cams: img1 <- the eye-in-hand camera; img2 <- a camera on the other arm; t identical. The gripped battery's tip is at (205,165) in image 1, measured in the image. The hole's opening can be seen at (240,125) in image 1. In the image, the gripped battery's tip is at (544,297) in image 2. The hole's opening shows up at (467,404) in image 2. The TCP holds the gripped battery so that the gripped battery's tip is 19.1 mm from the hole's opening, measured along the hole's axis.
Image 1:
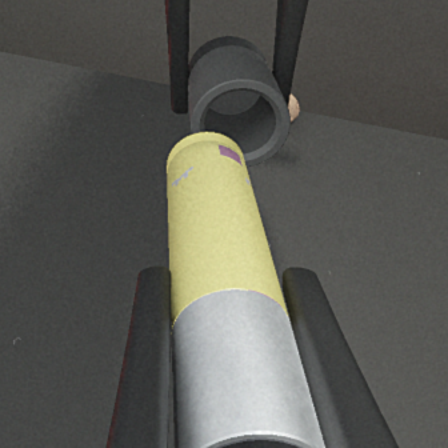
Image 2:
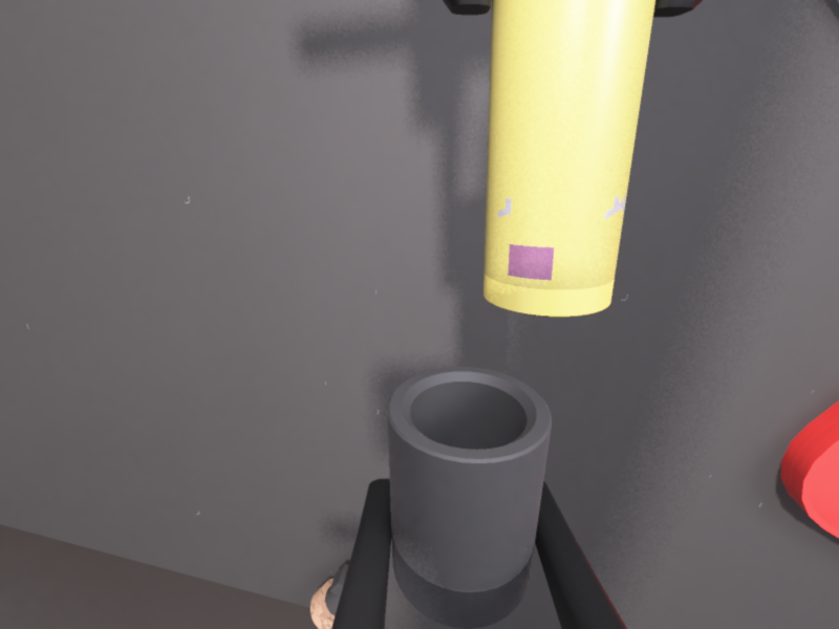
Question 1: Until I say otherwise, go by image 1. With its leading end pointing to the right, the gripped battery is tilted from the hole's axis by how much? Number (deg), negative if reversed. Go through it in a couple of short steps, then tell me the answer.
Leading end at (205,165)
50 mm back along its center line: (235,364)
If it were straight, that would be at (226,361)
The difference has a component of 8.5 px to the right
At about 6.95 px/mm, that's 8.5 / 6.95 = 1.2 mm
Its back end leans asin(1.2 / 50) = 1° that way, so its leading end points to the left
Answer: -1
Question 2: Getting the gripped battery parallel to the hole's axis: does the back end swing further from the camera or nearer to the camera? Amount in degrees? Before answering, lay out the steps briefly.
Leading end at (205,165)
50 mm back along its center line: (235,364)
If it were straight, that would be at (226,361)
The difference has a component of 4.8 px further from the camera
At about 5.07 px/mm, that's 4.8 / 5.07 = 0.9 mm
Its back end leans asin(0.9 / 50) = 1° that way, so its leading end points nearer to the camera
Answer: Nearer, 1°
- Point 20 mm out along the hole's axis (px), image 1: (251,167)
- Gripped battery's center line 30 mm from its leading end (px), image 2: (563,70)
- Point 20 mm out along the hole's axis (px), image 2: (473,291)
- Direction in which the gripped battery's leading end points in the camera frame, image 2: [0.03, 0.94, 0.35]
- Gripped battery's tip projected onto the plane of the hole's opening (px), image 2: (531,404)
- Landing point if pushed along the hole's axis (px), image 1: (201,125)
